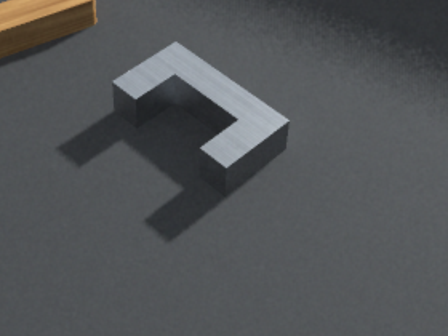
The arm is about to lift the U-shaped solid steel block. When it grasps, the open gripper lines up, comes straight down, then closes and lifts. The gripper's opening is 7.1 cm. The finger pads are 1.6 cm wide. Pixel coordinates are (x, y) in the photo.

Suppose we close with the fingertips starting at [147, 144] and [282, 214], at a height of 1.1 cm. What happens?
It's held firmly, and lifts cleanly.
